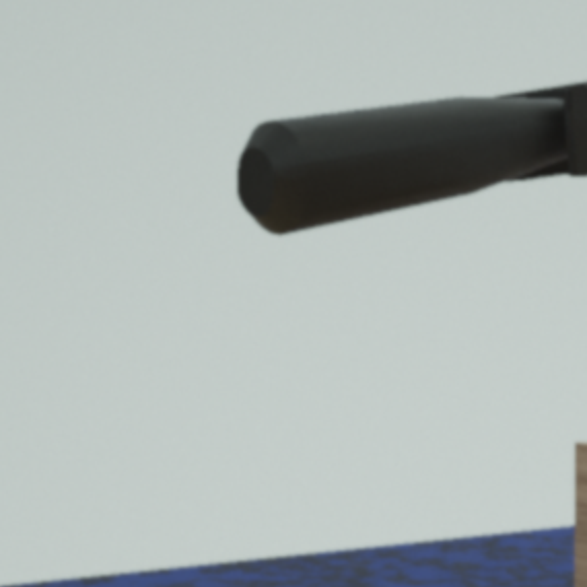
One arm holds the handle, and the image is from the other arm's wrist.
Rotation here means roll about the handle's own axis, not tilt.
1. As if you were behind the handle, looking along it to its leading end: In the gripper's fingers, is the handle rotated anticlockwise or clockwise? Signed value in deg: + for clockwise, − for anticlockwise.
-20.0
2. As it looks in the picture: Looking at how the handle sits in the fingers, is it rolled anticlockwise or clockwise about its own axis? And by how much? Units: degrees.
20.0 deg clockwise
